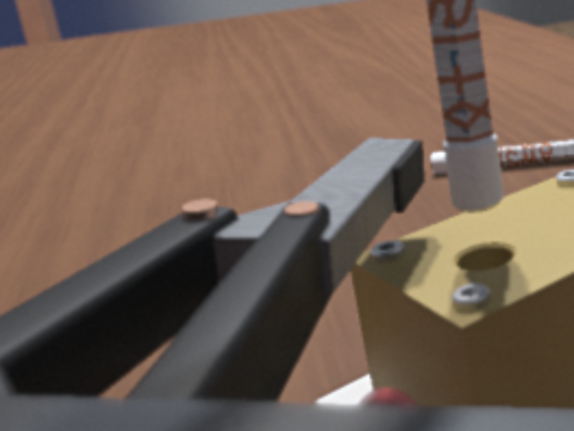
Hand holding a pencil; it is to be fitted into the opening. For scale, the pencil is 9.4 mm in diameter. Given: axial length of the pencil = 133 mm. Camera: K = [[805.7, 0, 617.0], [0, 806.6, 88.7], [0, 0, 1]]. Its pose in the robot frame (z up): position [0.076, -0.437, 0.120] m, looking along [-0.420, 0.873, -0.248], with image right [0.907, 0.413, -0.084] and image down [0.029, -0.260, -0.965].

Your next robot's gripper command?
It's lined up and straight, so slide it straight in.
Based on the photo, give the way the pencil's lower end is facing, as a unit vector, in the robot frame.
[0.00, 0.00, -1.00]
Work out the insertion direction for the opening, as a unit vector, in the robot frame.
[0.00, 0.00, -1.00]
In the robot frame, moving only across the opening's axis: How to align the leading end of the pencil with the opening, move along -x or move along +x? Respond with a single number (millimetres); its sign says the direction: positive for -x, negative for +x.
0.0
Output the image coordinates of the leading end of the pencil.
(478, 204)
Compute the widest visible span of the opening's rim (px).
57 px
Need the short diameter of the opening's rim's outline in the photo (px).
24 px
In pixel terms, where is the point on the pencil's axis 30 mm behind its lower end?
(456, 43)
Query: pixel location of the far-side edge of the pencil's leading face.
(477, 197)
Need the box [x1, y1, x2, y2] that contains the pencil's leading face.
[458, 196, 499, 212]
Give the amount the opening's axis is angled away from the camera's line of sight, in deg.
65°
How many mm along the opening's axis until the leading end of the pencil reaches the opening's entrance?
10.1 mm
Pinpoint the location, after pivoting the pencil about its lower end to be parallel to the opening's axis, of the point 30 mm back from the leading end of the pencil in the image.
(456, 43)
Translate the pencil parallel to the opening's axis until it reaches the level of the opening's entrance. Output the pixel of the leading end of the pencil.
(485, 255)
